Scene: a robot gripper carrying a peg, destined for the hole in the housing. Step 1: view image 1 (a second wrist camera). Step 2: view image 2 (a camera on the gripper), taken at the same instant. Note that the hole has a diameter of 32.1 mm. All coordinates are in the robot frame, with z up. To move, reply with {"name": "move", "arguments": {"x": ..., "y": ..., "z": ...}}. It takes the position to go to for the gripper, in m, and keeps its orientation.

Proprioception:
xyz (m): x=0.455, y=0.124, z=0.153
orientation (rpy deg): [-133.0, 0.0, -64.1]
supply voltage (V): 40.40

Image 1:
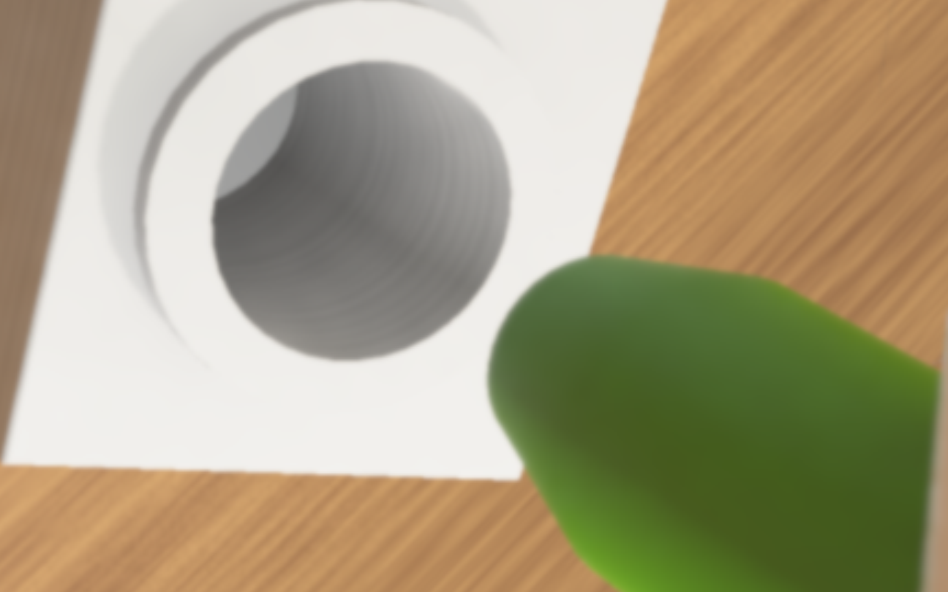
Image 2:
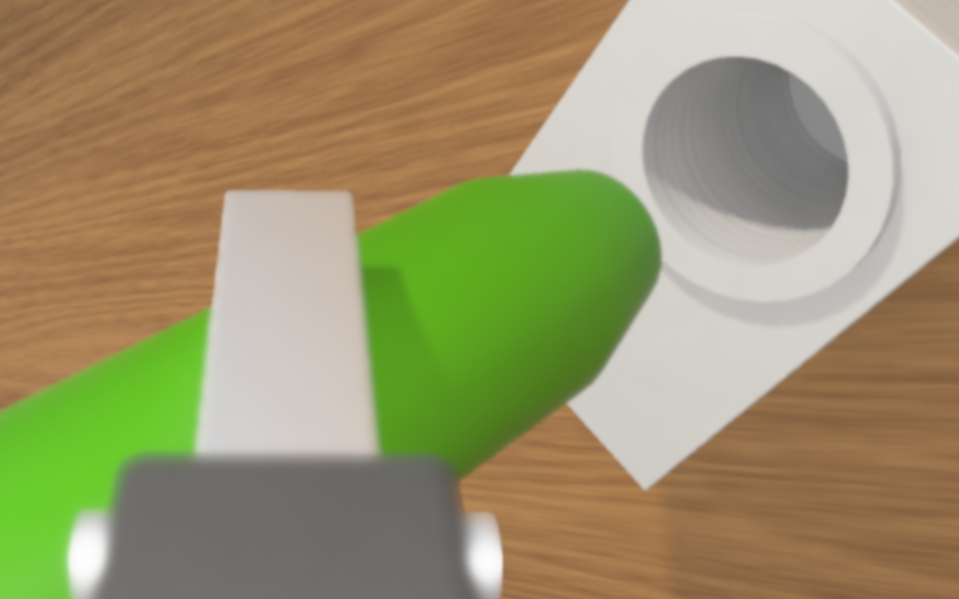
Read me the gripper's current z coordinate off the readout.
0.153 m
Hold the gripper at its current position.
{"name": "move", "arguments": {"x": 0.455, "y": 0.124, "z": 0.153}}
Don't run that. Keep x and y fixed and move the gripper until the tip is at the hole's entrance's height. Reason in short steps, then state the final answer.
Now at x=0.455, y=0.124, z=0.153
Move by x=0.000, y=0.000, z=-0.036
x: 0.455 + 0.000 = 0.455
y: 0.124 + 0.000 = 0.124
z: 0.153 - 0.036 = 0.117
Answer: {"name": "move", "arguments": {"x": 0.455, "y": 0.124, "z": 0.117}}
